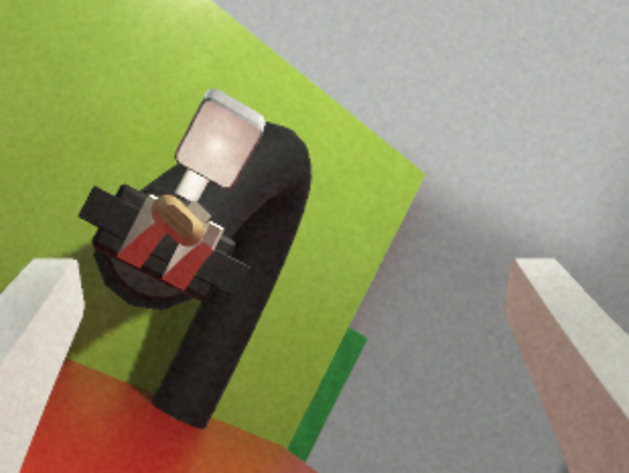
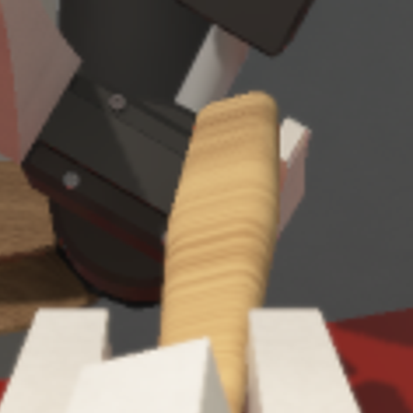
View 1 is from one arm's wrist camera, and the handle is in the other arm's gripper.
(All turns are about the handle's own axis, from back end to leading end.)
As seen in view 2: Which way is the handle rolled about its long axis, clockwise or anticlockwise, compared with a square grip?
anticlockwise
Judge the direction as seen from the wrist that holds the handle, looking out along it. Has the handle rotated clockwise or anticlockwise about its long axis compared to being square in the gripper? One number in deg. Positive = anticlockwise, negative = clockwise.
16
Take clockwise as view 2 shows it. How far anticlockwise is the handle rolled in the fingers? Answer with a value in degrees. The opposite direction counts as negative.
16
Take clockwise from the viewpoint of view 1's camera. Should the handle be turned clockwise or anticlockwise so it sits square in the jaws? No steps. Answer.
anticlockwise
